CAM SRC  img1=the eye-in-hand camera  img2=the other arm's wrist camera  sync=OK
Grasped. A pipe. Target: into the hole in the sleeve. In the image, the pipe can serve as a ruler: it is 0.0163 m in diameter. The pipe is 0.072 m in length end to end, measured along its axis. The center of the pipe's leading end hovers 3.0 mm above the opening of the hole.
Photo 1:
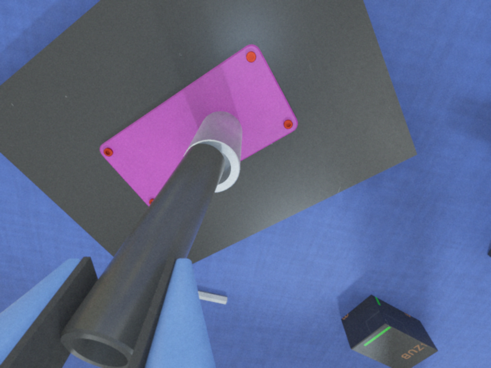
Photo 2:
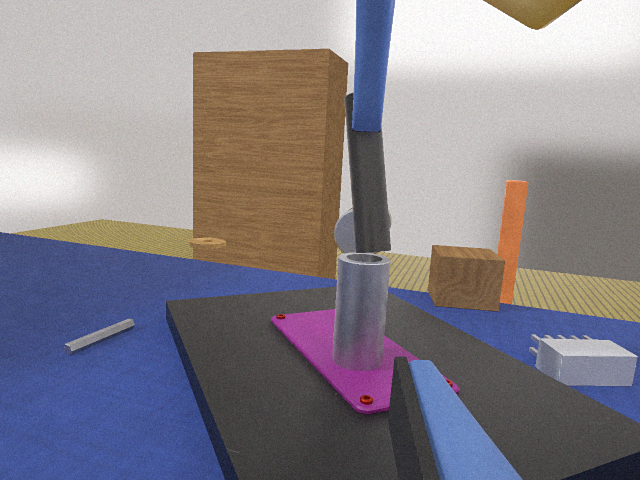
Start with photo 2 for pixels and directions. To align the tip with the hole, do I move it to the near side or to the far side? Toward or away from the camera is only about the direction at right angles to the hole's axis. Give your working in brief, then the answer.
Photo 2: tip at [373, 251], hole at [364, 257]
Photo 1: tip at [205, 161], hole at [211, 167]
Let g be the gap along the axis, d the offset away from photo 2's camera, and s the offset to the right in photo 2
s ≈ 4.0 mm
In photo 2 it looks 3.3 mm out along the axis: 0.98 g + 0.22 d = 3.3
In photo 1 it looks -2.8 mm across the axis (right is positive): -0.95 d - 0.3 s = -2.8
Solving: g = 3.0 mm, d = 1.7 mm
So: Near side

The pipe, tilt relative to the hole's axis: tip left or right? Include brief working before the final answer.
Tip at [373, 251]
50 mm back along its center line: [365, 143]
If it were straight, that would be at [381, 141]
The difference has a component of 16.4 px left
At about 2.22 px/mm, that's 16.4 / 2.22 = 7.4 mm
Its back end leans asin(7.4 / 50) = 9° that way, so its tip points right
So: Right

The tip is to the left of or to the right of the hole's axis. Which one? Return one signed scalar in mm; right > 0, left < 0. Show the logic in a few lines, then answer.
Tip at [373, 251], hole at [364, 257]
Gap along the axis ≈ 3.0 mm
Pushed straight in, it lands at [373, 257]
Its miss has a component of 8.6 px right
Scale that way ≈ 2.17 px/mm
Offset = 8.6 / 2.17 = 4.0 mm
So: 4.0

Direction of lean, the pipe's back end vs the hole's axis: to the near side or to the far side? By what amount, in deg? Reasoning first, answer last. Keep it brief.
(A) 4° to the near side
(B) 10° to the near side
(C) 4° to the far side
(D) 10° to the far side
If it were straight, the pipe would be seen about 78° from end-on
It's seen about 88° from end-on
Its back end leans 88 - 78 = 10° to the far side, so its tip points to the near side
So: D
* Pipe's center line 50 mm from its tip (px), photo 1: [150, 261]
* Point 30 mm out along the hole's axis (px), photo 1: [200, 205]
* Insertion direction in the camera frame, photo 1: [0.00, -0.46, 0.89]
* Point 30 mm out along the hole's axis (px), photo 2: [369, 193]
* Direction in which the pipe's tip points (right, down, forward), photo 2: [0.08, 1.00, 0.01]
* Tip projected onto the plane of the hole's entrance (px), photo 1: [206, 158]
